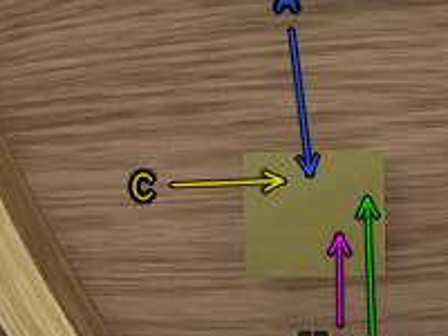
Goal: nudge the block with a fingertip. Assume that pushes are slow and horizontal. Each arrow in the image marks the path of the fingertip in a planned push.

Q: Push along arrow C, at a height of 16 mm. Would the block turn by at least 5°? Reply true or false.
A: true
